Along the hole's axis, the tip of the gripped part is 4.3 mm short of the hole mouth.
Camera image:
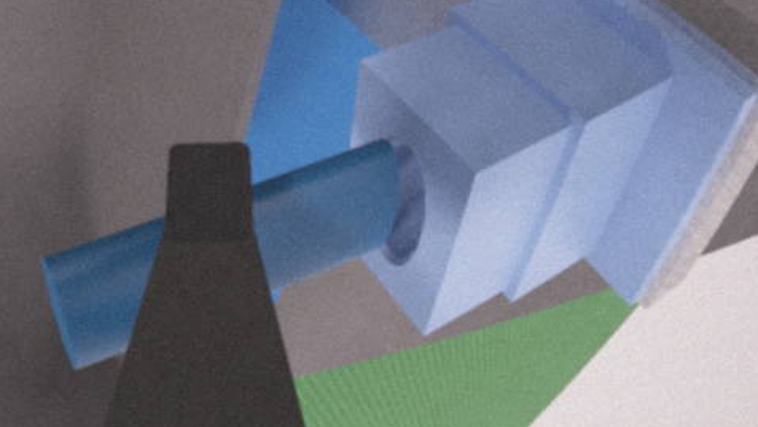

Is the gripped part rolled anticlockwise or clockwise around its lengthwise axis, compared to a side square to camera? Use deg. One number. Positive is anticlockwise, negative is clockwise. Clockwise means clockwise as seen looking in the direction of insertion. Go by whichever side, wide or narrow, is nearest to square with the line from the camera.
+35
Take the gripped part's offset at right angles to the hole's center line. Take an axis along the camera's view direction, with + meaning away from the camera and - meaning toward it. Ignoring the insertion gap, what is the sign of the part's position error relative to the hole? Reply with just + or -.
-
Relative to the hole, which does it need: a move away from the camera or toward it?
away
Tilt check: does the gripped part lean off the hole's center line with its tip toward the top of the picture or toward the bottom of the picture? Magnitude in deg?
Down, 3°
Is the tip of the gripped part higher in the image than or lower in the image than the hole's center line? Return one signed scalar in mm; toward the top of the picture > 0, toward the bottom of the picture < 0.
+2.5
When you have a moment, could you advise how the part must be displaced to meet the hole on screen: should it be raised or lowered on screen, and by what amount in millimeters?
Lowered, 2.5 mm
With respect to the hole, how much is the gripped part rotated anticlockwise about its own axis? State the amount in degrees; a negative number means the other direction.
0
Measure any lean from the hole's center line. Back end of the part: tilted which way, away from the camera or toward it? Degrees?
Toward the camera, 2°
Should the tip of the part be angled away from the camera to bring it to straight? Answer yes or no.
no
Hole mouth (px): (396, 206)
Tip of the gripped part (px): (376, 197)
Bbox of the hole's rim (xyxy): [373, 147, 421, 260]
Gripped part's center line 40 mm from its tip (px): (118, 296)
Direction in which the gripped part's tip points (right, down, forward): [0.90, -0.30, 0.33]
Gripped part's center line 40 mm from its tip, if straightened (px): (122, 309)
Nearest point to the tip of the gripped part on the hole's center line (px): (373, 217)
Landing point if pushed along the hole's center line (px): (399, 186)
